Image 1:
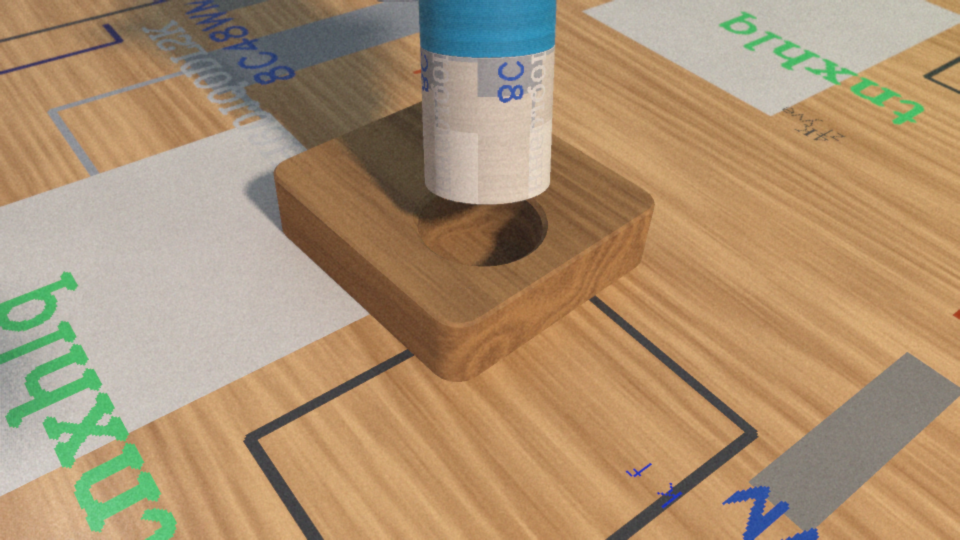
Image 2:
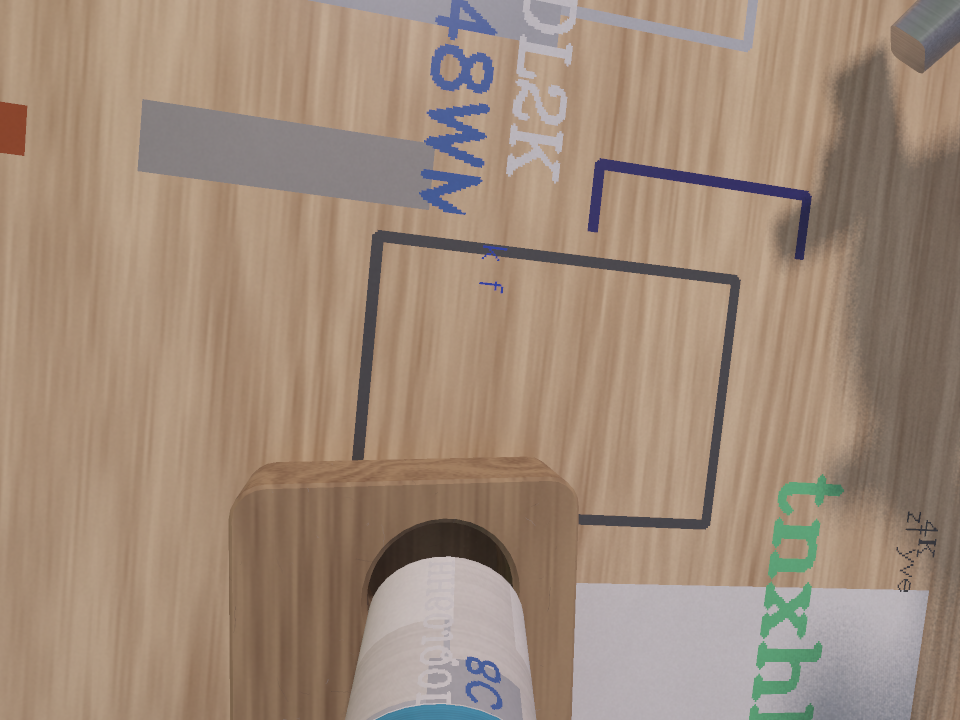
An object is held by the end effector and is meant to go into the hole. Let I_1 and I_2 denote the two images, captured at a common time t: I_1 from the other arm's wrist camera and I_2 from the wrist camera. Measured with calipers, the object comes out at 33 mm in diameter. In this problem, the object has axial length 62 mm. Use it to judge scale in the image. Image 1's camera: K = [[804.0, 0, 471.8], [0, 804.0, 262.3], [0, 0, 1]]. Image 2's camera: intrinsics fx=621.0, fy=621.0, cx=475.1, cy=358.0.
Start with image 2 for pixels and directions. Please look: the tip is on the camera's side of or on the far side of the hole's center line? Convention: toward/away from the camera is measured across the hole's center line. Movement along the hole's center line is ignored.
Camera's side
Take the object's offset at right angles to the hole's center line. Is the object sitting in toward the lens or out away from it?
in
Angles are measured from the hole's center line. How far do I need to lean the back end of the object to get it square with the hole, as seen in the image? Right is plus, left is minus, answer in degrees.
13°
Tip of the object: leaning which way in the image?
Right
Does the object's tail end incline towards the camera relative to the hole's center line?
No
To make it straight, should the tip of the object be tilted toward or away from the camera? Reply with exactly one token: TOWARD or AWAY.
AWAY
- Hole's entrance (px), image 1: (480, 220)
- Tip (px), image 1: (487, 181)
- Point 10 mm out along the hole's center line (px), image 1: (482, 191)
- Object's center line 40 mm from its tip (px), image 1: (487, 26)
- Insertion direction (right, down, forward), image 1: [-0.04, 0.73, 0.68]
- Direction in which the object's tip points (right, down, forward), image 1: [0.01, 0.90, 0.44]
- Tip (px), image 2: (446, 621)
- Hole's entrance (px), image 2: (442, 596)
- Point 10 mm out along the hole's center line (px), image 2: (448, 617)
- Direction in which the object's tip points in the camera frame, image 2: [-0.01, -0.31, 0.95]
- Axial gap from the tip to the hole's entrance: 13.3 mm
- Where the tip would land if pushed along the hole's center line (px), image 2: (438, 593)
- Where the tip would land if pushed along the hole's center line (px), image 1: (484, 220)
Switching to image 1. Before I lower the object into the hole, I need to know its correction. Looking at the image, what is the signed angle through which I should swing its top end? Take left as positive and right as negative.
-3°
